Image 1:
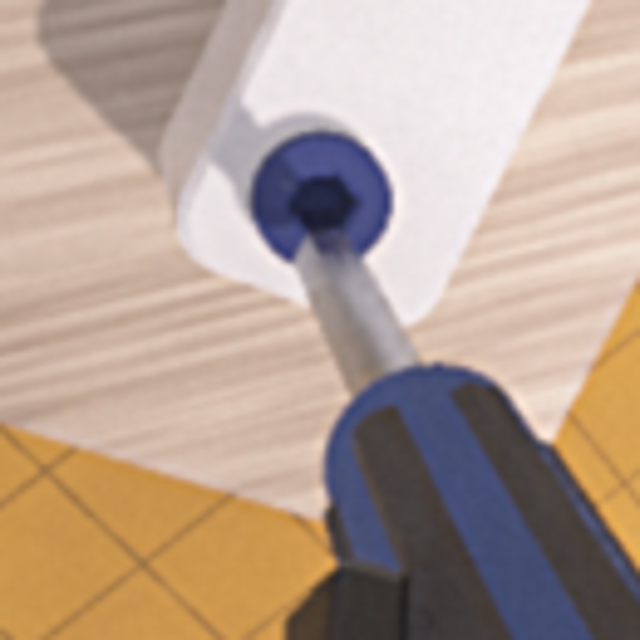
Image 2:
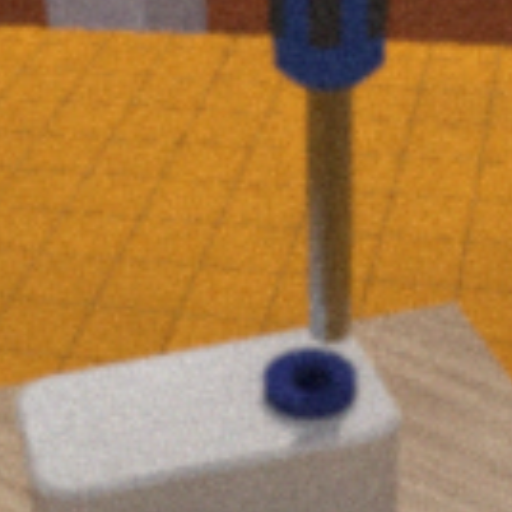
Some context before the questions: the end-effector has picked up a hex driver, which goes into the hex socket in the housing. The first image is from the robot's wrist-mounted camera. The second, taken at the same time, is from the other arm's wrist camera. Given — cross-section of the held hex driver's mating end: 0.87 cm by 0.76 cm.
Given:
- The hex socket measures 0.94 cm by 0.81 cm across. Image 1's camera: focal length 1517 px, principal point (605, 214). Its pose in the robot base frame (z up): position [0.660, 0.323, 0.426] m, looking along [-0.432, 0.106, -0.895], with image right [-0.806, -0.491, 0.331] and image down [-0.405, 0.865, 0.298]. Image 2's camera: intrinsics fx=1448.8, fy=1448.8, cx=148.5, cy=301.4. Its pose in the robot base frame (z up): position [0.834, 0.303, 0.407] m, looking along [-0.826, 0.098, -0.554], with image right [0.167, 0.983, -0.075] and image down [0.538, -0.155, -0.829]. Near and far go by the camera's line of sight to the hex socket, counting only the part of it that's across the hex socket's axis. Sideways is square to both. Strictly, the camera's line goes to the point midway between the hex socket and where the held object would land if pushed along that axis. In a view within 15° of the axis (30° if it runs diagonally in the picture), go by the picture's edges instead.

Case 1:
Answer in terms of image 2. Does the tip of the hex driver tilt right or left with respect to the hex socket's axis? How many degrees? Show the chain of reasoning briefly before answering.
Tip at (330, 334)
50 mm back along its center line: (329, 113)
If it were straight, that would be at (328, 112)
The difference has a component of 0.7 px right
At about 5.5 px/mm, that's 0.7 / 5.5 = 0.1 mm
Its tail end leans asin(0.1 / 50) = 0° that way
Final answer: 0°
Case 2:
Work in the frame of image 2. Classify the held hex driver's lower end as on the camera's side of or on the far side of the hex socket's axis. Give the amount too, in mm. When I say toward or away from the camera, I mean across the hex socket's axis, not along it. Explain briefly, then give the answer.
Image 2: tip at (330, 334), hex socket at (309, 375)
Image 1: tip at (326, 258), hex socket at (324, 205)
Let g be the gap along the axis, d the offset away from image 2's camera, and s the offset to the right in image 2
s ≈ 4.2 mm
In image 2 it looks 8.2 mm out along the axis: 0.8 g + 0.6 d - 0.01 s = 8.2
In image 1 it looks 6.2 mm out along the axis: 0.33 g + 0.89 d + 0.31 s = 6.2
Solving: g = 8.6 mm, d = 2.3 mm
Final answer: Far side, 2.3 mm
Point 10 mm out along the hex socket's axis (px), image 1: (337, 227)
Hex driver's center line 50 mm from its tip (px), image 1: (403, 412)
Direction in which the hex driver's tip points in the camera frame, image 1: [-0.33, -0.30, 0.90]
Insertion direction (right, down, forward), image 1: [-0.33, -0.30, 0.90]
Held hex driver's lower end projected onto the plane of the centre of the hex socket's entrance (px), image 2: (330, 368)
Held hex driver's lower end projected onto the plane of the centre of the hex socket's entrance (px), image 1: (315, 238)
